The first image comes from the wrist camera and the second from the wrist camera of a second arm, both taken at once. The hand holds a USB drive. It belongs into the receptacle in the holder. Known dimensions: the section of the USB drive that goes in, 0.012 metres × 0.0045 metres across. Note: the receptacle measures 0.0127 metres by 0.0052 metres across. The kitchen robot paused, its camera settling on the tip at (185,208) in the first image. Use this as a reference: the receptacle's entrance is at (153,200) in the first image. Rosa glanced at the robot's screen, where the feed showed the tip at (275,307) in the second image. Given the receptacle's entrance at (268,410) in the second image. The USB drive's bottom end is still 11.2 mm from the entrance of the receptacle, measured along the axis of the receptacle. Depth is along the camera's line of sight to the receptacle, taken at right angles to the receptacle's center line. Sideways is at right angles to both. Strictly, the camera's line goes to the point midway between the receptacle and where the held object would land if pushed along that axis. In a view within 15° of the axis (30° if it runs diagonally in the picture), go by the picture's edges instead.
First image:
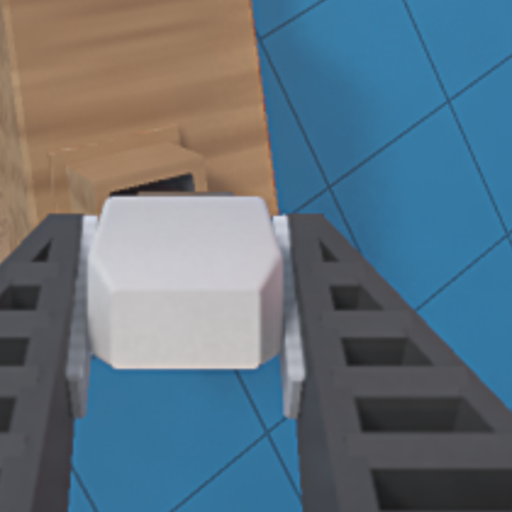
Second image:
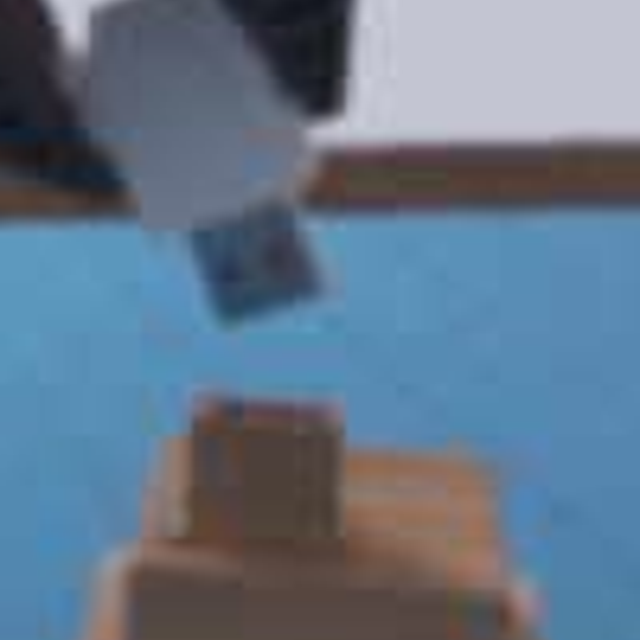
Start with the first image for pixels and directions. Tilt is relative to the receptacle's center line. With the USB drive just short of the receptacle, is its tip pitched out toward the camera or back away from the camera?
Back away from the camera
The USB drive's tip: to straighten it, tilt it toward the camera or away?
Toward, by 20°.
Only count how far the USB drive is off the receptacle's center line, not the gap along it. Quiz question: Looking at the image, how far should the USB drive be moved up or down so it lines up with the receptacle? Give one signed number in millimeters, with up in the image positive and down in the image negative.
-1.0 mm
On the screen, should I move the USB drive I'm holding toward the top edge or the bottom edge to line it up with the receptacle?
bottom
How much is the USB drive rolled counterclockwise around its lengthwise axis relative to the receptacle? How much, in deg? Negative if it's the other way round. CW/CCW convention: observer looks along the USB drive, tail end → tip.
-8
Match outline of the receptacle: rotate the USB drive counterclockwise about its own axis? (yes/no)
yes
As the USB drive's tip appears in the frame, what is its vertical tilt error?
Tip tilted up
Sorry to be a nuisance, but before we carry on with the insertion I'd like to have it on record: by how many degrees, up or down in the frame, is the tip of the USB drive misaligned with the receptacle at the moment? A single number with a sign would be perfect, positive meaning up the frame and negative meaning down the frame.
+14°
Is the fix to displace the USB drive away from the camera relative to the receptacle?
Yes
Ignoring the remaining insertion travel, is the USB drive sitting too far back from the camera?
No.
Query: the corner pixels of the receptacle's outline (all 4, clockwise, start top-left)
(108,192), (192,171), (197,208), (113,230)
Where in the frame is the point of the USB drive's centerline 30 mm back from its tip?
(185,297)
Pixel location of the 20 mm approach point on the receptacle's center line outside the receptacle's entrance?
(216,236)
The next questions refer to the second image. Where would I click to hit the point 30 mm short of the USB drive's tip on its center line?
(175,48)
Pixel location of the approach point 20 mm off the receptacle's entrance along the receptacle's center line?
(280,231)
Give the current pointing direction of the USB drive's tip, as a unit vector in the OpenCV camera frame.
[0.38, 0.89, 0.23]
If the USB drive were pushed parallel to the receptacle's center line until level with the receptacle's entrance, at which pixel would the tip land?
(269,406)
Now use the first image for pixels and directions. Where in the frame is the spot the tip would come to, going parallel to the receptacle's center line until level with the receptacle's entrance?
(152,191)
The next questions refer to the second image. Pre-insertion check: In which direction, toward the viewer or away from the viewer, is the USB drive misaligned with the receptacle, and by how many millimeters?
Away from the viewer, 1.3 mm
